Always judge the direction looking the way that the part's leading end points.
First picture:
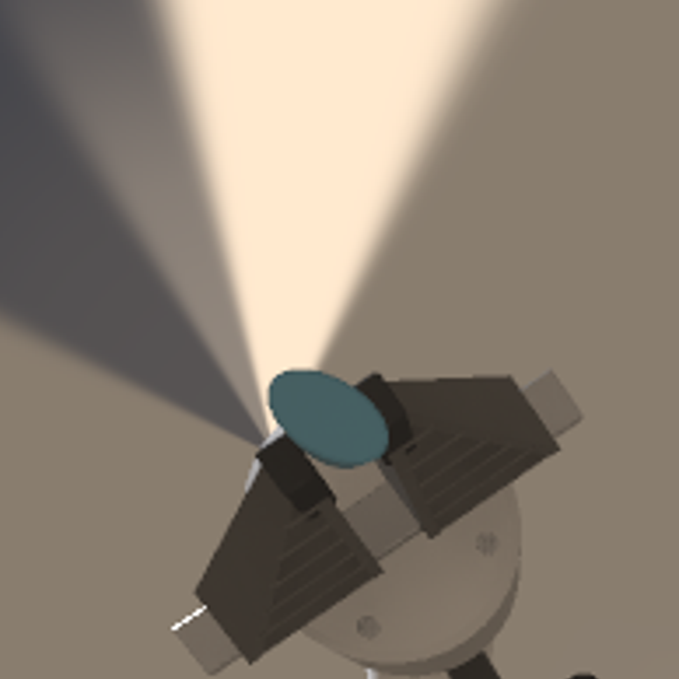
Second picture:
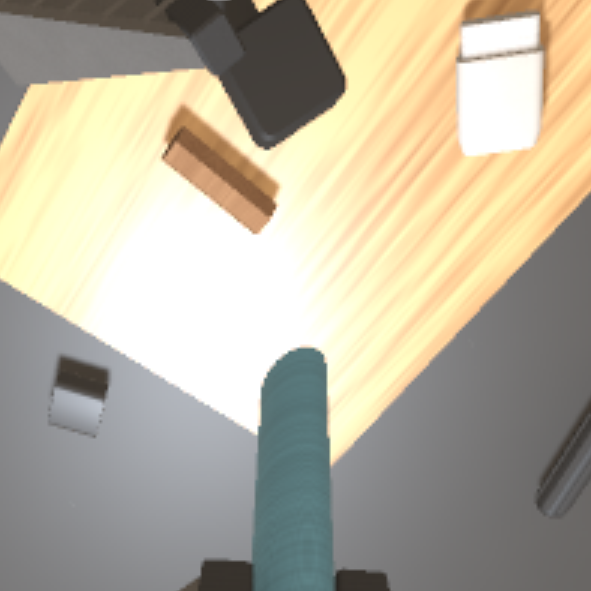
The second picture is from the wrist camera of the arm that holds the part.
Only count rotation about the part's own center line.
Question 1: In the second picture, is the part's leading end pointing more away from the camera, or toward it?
away

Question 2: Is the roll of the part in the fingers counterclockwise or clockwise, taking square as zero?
clockwise

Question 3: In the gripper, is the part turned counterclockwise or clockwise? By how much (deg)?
29° clockwise
